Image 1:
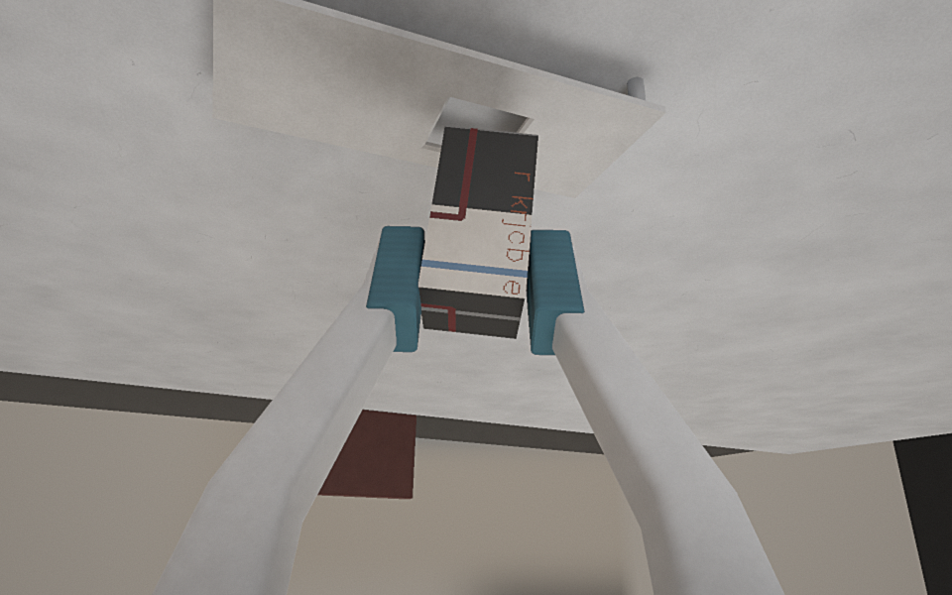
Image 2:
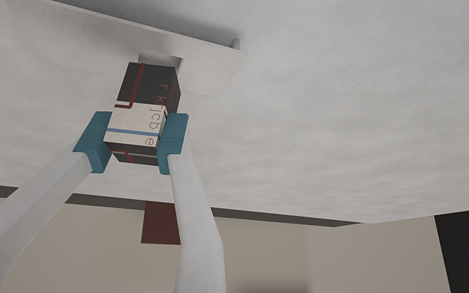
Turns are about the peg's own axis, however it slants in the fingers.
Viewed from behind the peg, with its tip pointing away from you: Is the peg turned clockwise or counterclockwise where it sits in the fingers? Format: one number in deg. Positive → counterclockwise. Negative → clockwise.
0
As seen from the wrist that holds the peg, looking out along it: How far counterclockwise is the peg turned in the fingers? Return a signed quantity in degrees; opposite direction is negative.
0
